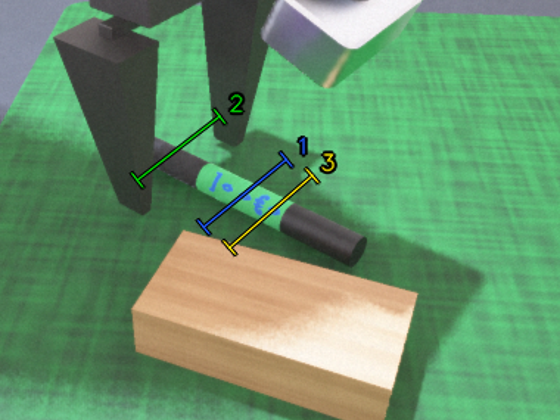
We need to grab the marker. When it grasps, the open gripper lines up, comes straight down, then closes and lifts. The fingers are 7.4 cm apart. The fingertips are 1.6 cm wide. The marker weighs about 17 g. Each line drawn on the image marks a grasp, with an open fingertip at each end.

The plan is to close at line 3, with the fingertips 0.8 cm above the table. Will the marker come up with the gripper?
Yes.
